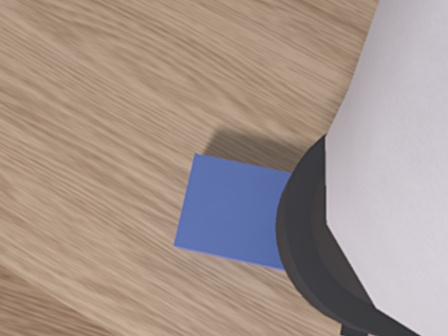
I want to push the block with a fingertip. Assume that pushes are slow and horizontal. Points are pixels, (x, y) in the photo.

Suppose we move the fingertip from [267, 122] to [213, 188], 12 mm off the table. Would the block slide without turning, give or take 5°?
No.
